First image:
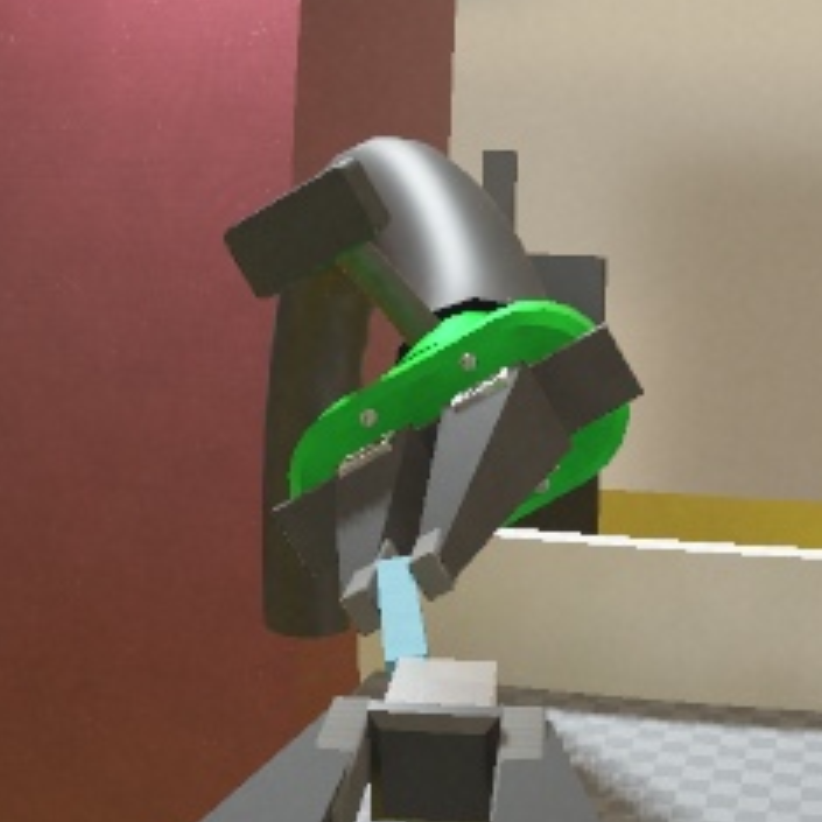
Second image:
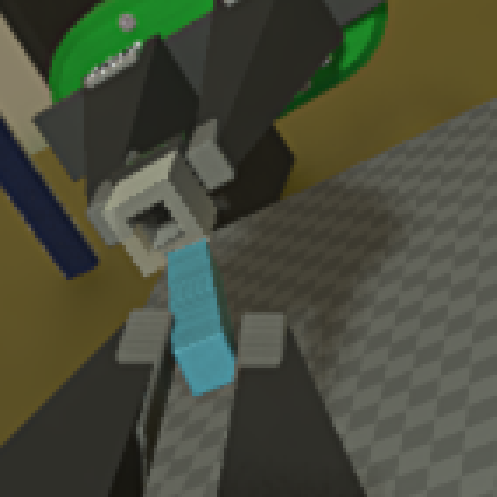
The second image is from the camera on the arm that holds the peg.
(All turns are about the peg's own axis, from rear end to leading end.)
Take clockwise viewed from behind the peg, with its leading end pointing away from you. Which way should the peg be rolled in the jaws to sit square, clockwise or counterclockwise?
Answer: Clockwise
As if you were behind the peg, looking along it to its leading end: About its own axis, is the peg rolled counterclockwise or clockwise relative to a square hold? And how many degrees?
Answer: Counterclockwise, 22°
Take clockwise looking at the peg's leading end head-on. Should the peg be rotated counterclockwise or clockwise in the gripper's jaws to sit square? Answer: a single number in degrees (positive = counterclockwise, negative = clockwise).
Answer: 22
